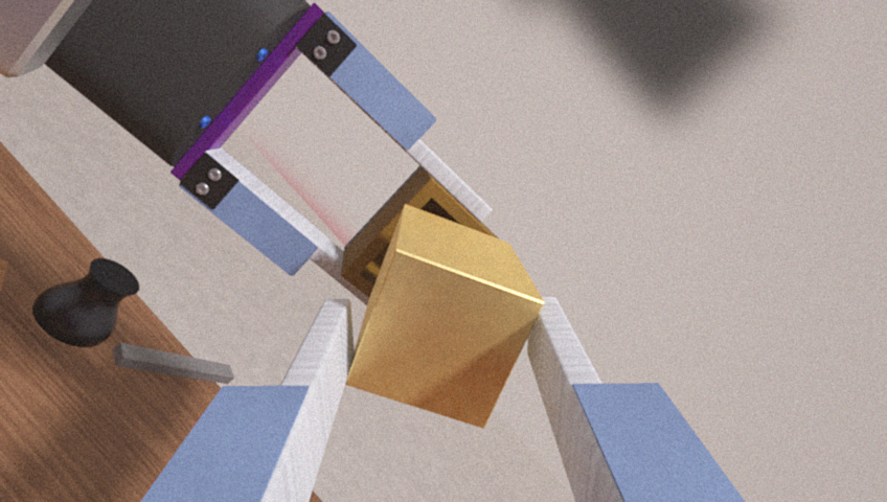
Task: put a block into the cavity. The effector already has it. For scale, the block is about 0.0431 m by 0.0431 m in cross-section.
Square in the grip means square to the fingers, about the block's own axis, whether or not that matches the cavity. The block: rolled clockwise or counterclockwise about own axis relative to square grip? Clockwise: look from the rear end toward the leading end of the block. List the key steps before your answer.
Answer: Across its leading end, its midline runs from (386, 255) to (486, 290)
Square in the fingers, that would run from (383, 274) to (490, 272)
So it's rolled about 22° clockwise
So: Clockwise
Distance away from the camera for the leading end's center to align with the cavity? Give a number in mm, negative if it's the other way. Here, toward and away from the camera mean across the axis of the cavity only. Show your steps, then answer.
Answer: Leading end at (437, 273), cavity at (433, 269)
Gap along the axis ≈ 14.1 mm
Pushed straight in, it lands at (433, 261)
Its miss has a component of 7.2 px towards the camera
Scale that way ≈ 2.22 px/mm
Offset = 7.2 / 2.22 = 3.2 mm
So: 3.2
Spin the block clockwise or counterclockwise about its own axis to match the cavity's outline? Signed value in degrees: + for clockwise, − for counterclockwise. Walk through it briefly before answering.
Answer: Across its leading end, its midline runs from (386, 255) to (486, 290)
Matched to the cavity, that would run from (398, 237) to (475, 307)
So it's rolled about 23° counterclockwise
So: 23
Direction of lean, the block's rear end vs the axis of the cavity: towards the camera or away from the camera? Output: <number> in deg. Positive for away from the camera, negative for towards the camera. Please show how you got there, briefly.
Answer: Leading end at (437, 273)
50 mm back along its center line: (441, 329)
If it were straight, that would be at (460, 330)
The difference has a component of 7.5 px towards the camera
At about 3.0 px/mm, that's 7.5 / 3.0 = 2.5 mm
Its rear end leans asin(2.5 / 50) = 3° that way, so its leading end points away from the camera
So: -3
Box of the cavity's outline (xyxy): [359, 197, 504, 335]
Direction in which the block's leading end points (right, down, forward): [-0.03, -0.29, 0.96]
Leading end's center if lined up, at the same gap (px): (437, 281)
